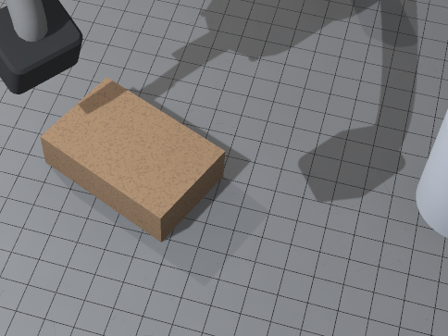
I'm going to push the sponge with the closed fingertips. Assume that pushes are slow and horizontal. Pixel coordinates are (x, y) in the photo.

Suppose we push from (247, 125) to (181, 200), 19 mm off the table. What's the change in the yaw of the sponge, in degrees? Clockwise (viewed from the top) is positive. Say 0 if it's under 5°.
36
